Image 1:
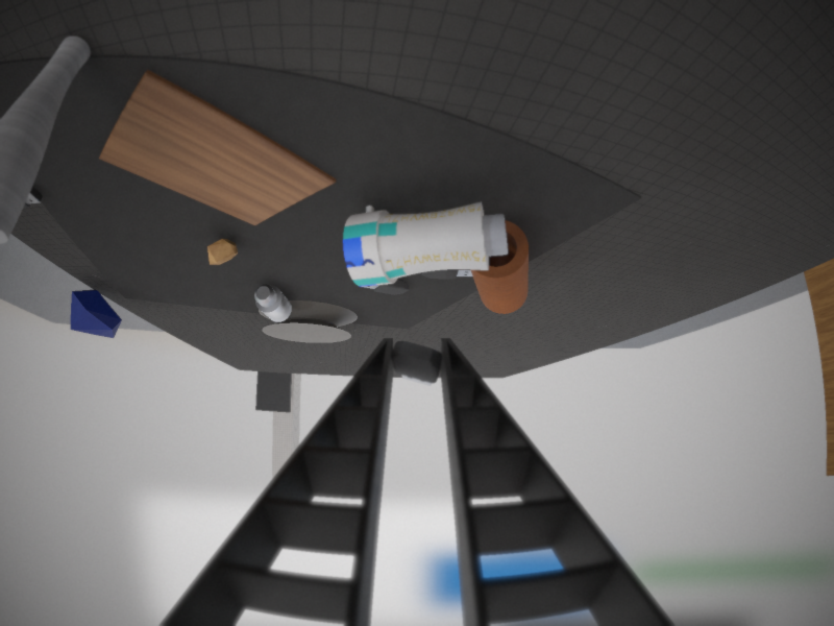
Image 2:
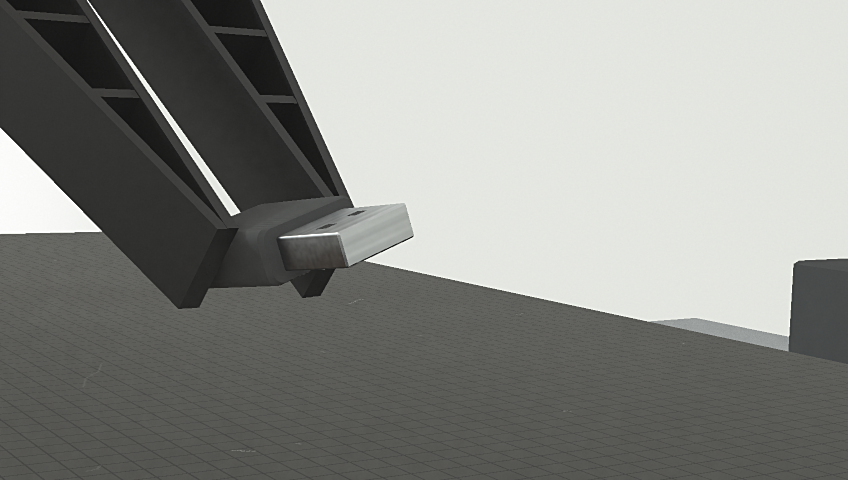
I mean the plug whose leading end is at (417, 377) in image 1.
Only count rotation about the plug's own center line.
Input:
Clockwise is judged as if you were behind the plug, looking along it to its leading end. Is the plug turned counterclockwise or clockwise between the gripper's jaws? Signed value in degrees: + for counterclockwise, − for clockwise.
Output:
-16
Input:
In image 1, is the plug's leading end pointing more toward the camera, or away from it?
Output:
away
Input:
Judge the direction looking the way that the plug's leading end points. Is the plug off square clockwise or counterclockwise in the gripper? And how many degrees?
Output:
16° clockwise
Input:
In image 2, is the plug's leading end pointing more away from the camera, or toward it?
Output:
toward
